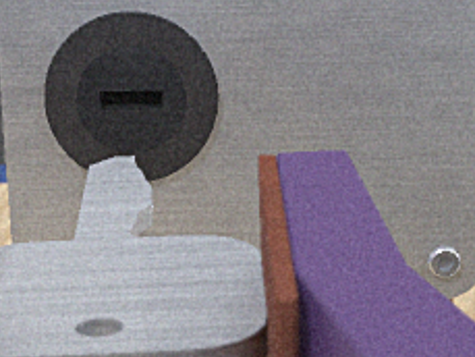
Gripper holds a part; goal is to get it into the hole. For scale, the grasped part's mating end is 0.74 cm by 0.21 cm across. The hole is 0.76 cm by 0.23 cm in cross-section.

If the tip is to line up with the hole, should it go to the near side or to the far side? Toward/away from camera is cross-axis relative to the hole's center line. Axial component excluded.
near side

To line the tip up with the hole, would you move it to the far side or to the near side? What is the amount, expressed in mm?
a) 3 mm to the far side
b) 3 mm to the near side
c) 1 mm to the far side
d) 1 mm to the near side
d

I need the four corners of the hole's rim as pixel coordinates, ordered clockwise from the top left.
x=99, y=91, x=162, y=90, x=162, y=109, x=100, y=110

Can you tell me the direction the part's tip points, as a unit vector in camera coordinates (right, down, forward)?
[-0.03, -0.40, 0.92]

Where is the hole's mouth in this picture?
x=131, y=100

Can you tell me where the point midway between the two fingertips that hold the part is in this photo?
x=109, y=286

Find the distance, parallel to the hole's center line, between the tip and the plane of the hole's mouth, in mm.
22 mm

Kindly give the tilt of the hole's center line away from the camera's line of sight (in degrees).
16 deg

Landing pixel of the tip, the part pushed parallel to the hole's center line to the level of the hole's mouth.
x=131, y=109

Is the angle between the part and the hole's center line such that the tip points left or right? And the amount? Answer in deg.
0 deg

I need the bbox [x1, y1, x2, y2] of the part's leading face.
[114, 156, 136, 175]

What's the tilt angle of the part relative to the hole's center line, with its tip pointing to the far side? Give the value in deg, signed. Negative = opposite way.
1

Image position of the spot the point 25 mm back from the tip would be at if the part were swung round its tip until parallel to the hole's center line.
x=116, y=247

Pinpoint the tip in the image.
x=125, y=165

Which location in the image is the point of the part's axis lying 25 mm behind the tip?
x=115, y=242
